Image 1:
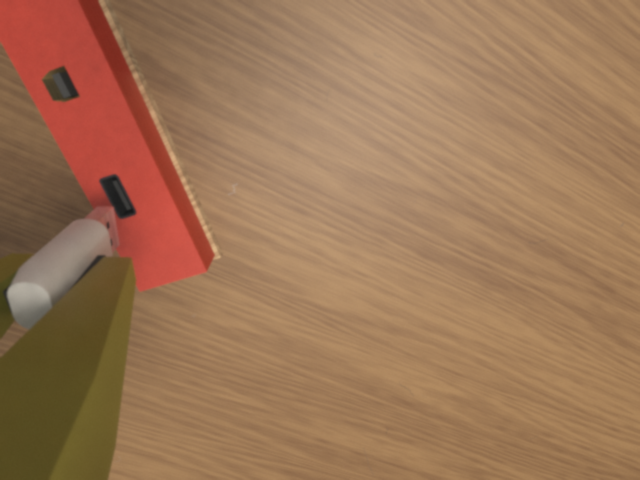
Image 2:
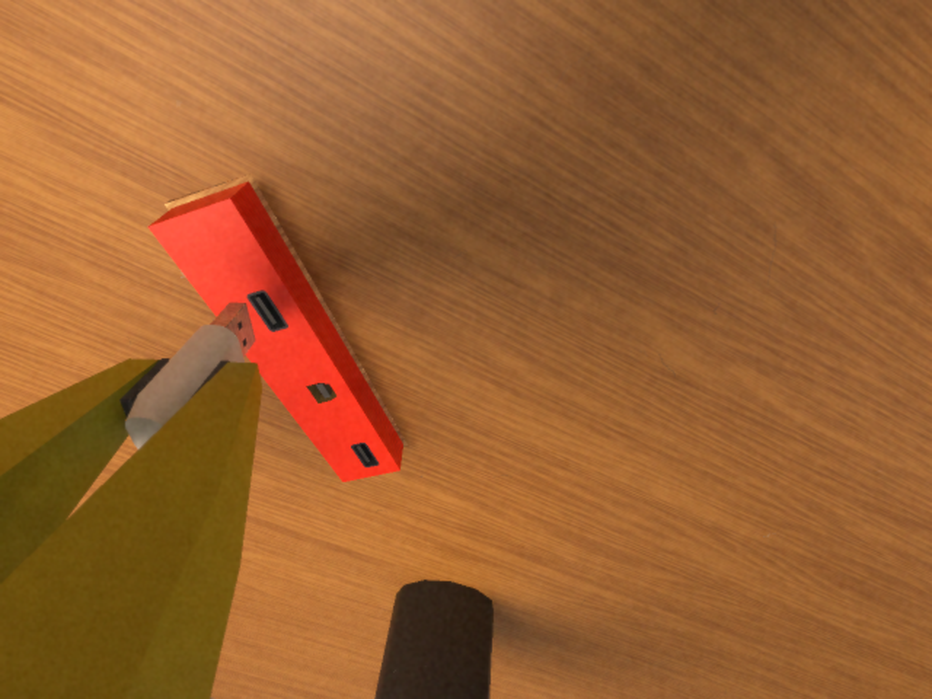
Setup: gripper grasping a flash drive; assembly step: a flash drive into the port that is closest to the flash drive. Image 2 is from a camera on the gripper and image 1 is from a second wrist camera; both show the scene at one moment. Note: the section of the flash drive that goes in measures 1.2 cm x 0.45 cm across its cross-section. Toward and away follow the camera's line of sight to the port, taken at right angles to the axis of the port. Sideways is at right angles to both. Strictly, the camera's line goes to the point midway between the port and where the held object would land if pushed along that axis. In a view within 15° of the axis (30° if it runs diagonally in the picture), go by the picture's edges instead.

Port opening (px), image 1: x=118, y=196
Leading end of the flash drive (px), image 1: x=108, y=225
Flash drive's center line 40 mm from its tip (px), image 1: x=35, y=302
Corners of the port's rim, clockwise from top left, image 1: x=101, y=180, x=115, y=176, x=134, y=212, x=120, y=217
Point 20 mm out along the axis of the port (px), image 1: x=86, y=219
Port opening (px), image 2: x=267, y=311
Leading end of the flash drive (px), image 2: x=243, y=321
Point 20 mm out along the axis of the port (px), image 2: x=242, y=354
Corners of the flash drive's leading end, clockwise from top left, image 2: x=229, y=301, x=246, y=302, x=256, y=340, x=240, y=339
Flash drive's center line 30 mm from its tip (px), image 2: x=182, y=398
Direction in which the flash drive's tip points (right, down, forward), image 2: [0.06, -0.58, 0.81]
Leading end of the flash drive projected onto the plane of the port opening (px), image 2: x=258, y=297
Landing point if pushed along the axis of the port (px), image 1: x=125, y=211
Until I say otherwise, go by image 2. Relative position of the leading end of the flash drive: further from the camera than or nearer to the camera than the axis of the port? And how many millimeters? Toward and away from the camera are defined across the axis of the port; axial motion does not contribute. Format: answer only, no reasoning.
Nearer, 3.0 mm
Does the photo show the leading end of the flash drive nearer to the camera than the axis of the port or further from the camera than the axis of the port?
Nearer
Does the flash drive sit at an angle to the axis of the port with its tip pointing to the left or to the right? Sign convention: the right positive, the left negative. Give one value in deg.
3.5
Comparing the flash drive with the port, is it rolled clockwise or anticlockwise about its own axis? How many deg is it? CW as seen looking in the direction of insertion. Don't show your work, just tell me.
Clockwise, 20.2°
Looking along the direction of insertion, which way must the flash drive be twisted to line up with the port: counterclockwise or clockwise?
counterclockwise
